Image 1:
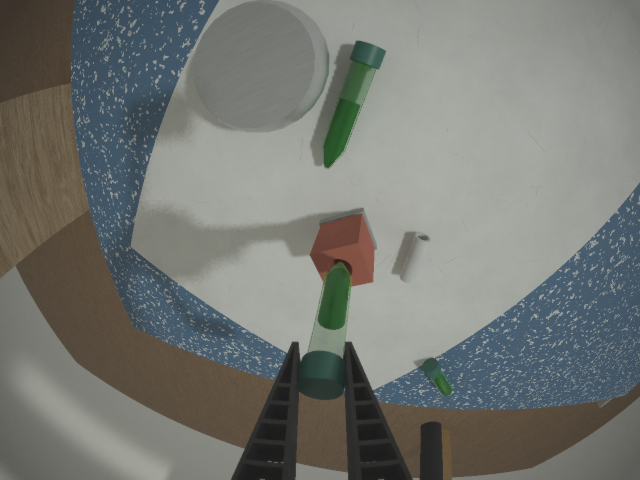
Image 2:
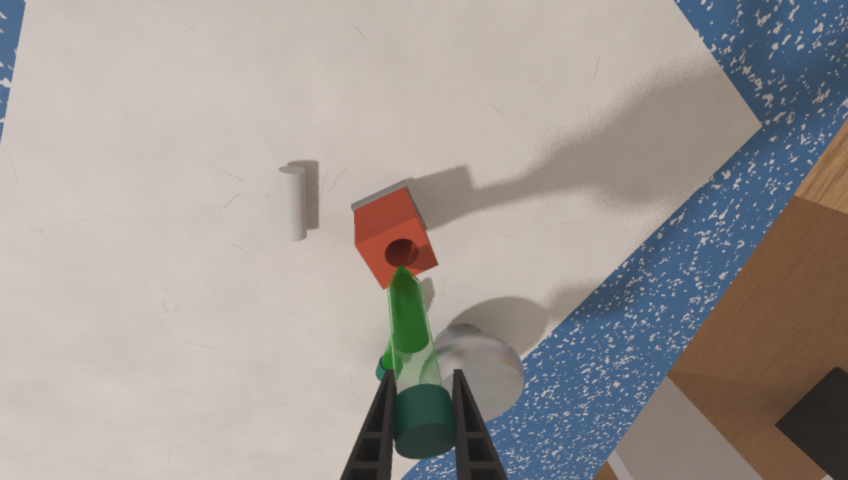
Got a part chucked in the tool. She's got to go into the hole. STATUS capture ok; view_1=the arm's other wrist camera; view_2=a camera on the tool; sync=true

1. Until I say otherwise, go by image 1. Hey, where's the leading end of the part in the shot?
[340, 264]
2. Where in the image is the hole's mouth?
[339, 270]
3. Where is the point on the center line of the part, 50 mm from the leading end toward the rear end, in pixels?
[331, 318]
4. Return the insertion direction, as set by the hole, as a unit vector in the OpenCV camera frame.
[0.18, -0.52, 0.84]
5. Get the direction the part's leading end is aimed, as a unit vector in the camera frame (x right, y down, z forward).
[0.15, -0.50, 0.85]
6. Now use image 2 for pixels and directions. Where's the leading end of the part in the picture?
[401, 269]
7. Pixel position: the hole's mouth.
[401, 253]
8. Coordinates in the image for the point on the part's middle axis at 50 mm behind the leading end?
[411, 338]
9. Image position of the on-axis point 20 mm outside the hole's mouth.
[406, 275]
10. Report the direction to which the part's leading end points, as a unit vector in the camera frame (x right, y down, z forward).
[-0.15, -0.52, 0.84]
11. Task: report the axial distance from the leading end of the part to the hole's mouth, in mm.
4 mm
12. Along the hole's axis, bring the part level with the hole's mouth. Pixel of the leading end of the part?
[400, 265]
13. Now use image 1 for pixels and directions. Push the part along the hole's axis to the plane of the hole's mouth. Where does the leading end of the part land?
[341, 261]
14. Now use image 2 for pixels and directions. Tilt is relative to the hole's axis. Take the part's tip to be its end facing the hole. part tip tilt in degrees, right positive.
2.0
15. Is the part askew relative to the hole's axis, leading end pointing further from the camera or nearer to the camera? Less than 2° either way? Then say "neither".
neither
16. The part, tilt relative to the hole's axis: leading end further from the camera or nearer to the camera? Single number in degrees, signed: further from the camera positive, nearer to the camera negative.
-0.7
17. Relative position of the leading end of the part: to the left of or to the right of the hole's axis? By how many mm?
Left, 2 mm
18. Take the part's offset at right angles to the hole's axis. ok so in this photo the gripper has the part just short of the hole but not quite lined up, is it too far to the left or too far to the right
too far to the left
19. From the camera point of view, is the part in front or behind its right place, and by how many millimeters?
Behind, 7 mm
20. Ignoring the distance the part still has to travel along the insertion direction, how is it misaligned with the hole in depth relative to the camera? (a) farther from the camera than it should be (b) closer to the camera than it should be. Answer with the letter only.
a
